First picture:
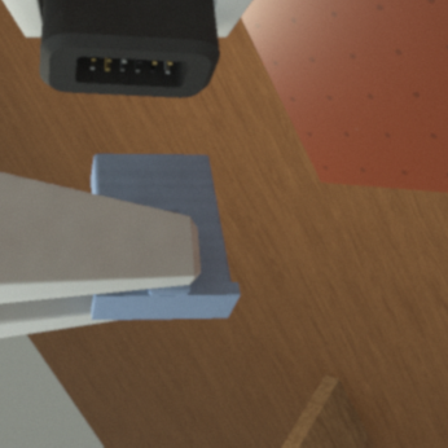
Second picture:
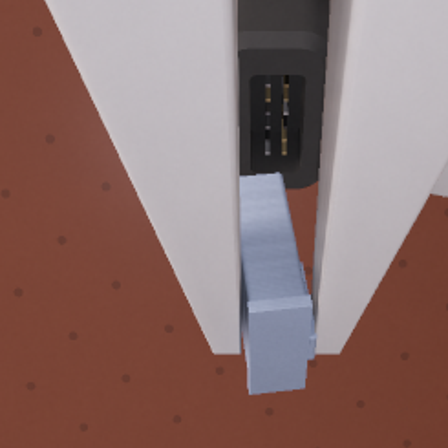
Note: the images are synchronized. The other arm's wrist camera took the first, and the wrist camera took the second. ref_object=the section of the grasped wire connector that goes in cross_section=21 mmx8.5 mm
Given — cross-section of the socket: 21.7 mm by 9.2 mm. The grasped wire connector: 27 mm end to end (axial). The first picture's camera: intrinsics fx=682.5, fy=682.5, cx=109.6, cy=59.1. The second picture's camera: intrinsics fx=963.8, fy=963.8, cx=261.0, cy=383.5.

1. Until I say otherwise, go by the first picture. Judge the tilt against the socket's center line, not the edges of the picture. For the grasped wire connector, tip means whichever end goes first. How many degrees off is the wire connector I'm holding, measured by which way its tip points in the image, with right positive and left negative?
-3°
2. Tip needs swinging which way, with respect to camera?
Toward the camera.
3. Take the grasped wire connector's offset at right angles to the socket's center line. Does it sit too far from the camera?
Yes.
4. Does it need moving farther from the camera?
No.
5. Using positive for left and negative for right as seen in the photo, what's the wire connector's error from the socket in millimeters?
-2.8 mm
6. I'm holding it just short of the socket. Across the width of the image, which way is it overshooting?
To the right.
